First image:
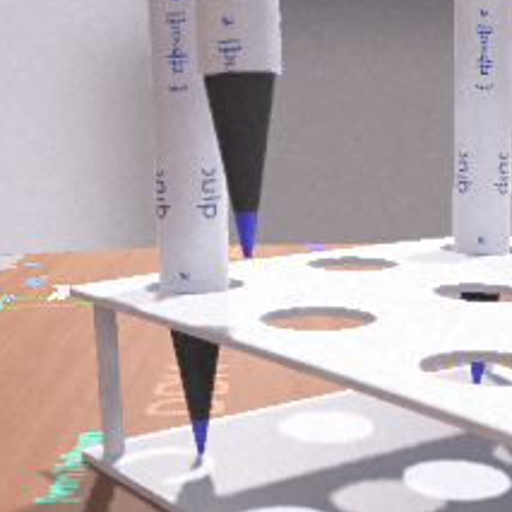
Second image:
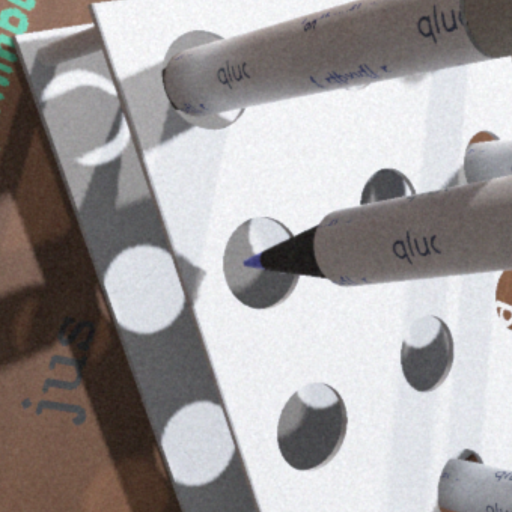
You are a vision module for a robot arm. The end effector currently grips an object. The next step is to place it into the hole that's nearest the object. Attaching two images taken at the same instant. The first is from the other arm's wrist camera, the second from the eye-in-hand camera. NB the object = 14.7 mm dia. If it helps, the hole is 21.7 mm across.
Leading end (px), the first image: (248, 257)
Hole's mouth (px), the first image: (317, 317)
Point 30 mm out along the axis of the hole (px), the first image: (315, 150)
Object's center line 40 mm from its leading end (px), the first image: (237, 30)
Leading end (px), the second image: (246, 263)
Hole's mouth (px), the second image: (263, 263)
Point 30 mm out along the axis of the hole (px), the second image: (348, 263)
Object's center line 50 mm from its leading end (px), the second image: (412, 238)
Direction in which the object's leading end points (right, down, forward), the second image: [-0.76, 0.09, 0.65]
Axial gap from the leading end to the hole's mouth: 11.6 mm
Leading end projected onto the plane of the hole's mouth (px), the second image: (215, 262)
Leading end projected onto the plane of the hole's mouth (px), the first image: (249, 322)
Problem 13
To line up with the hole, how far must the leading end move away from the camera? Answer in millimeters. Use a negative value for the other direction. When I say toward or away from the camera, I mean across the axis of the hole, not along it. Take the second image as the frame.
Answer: 12.5
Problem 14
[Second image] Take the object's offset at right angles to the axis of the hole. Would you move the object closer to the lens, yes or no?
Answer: No
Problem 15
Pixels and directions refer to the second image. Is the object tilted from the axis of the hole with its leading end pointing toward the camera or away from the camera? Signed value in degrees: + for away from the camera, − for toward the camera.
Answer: 0
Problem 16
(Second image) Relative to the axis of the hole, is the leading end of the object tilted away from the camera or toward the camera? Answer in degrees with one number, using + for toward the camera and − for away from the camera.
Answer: 0
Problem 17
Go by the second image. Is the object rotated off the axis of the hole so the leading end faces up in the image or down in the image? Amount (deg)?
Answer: Down, 5 deg
